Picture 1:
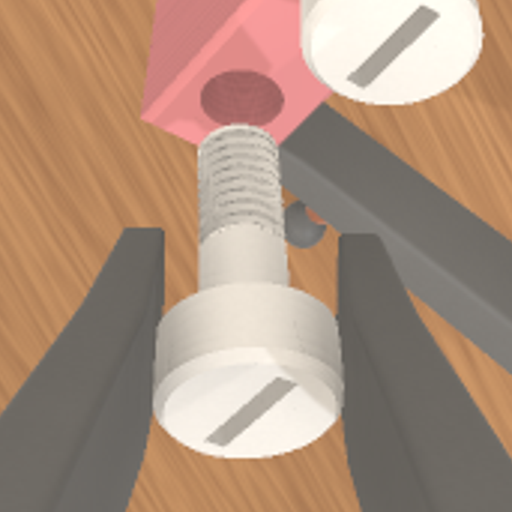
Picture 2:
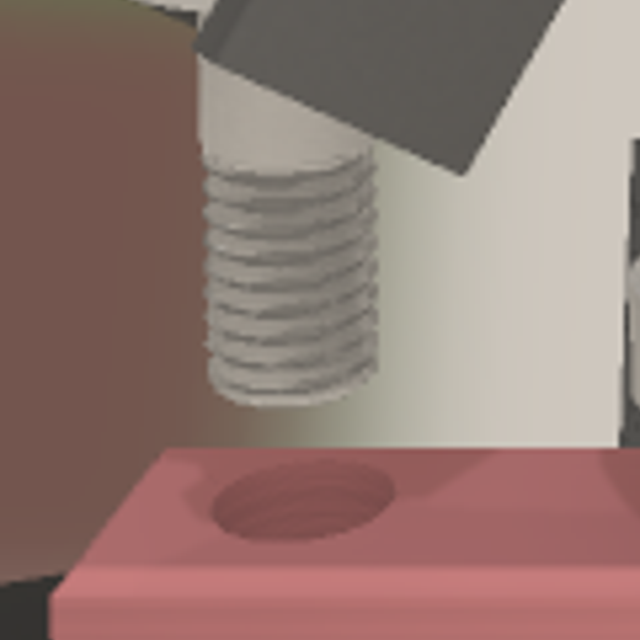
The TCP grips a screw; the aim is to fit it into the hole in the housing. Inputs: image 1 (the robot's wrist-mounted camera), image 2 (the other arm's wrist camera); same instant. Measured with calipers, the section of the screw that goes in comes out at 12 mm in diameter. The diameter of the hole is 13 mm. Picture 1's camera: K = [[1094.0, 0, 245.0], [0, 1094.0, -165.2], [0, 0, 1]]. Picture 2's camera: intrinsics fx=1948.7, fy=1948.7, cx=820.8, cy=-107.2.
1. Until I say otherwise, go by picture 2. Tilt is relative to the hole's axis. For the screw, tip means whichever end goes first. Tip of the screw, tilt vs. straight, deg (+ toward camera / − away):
-4°
